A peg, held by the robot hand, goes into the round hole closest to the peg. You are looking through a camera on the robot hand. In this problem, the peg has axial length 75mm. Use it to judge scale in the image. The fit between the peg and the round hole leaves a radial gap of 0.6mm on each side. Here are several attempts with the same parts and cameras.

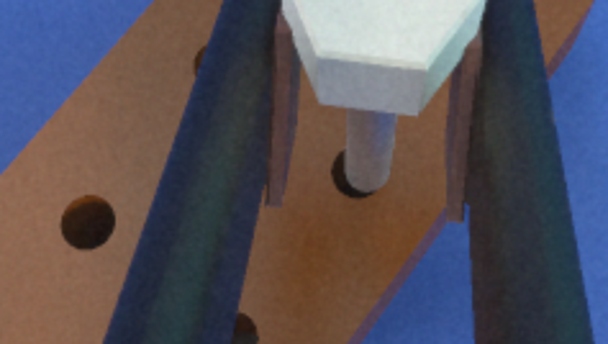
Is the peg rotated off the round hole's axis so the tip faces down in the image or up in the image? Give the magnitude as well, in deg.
0 degrees
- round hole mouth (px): x=357, y=171

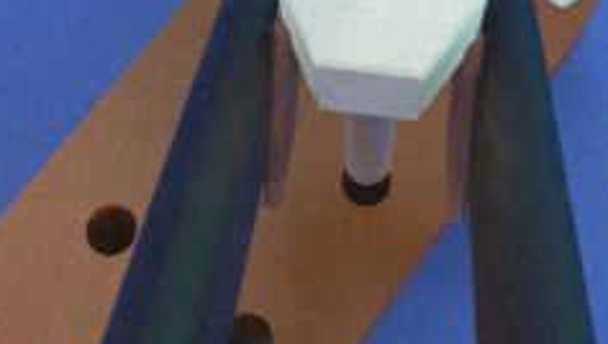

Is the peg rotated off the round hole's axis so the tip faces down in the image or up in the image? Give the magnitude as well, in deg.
0 degrees
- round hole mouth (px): x=366, y=181

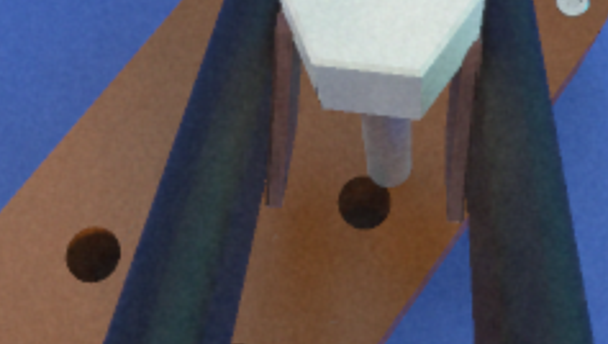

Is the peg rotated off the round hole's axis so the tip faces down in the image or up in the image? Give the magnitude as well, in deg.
0 degrees
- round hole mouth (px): x=364, y=202

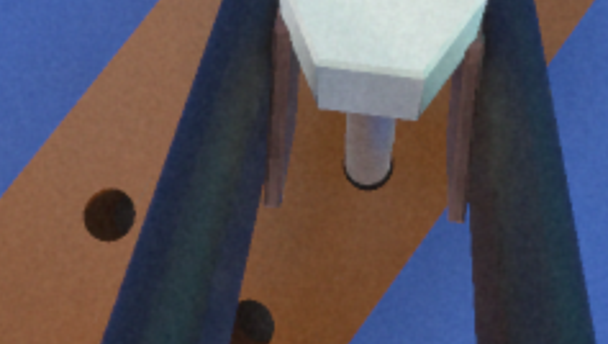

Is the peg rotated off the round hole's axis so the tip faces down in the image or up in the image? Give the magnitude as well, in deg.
down, 9 degrees
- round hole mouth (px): x=368, y=164

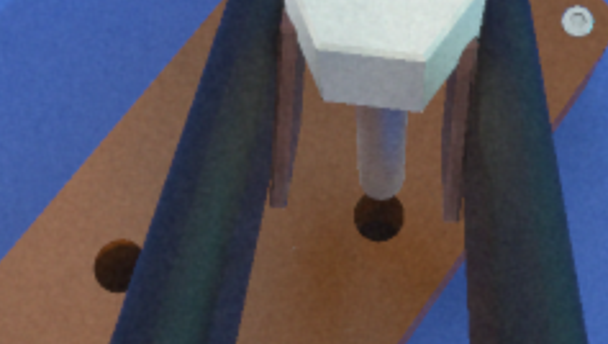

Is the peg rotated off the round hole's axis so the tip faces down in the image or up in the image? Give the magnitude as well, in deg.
down, 2 degrees
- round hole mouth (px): x=379, y=215

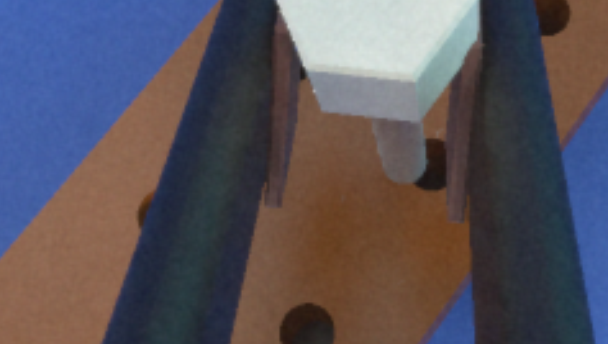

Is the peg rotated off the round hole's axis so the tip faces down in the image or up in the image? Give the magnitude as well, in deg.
0 degrees
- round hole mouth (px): x=431, y=164

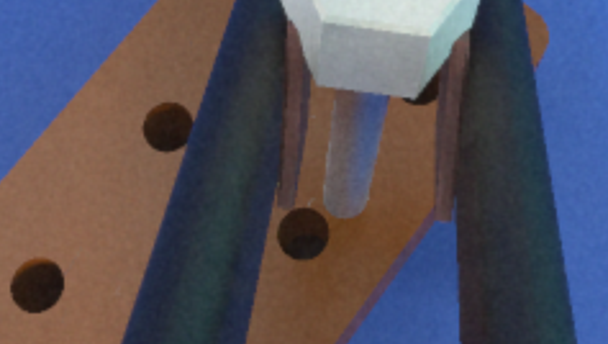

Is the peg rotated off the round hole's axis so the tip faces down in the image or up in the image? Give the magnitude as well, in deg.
down, 6 degrees
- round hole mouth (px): x=303, y=233
